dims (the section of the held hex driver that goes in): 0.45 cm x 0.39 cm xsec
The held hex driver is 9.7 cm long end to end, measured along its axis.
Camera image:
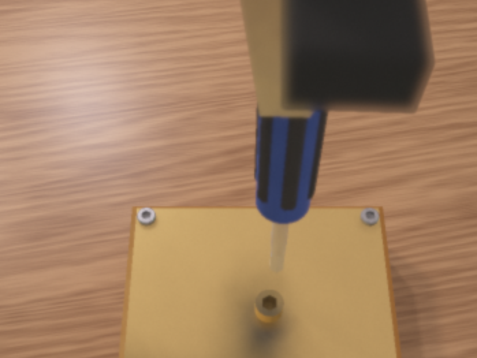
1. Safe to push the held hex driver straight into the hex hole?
Not yet. Tilt the held hex driver's rear end 6° nearer to the camera, pivoting on its tip. Shift the held hex driver 0.7 mm to the left and 8.9 mm nearer to the camera. Then guide it straight in.
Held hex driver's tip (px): [276, 266]
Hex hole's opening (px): [269, 302]
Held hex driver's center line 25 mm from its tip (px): [281, 220]
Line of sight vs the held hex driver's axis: 30°
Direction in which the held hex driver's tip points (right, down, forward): [-0.01, 0.57, 0.82]
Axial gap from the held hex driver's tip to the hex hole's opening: 6.9 mm
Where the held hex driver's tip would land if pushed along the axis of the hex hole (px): [275, 275]
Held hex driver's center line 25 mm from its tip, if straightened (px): [281, 228]
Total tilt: 6°
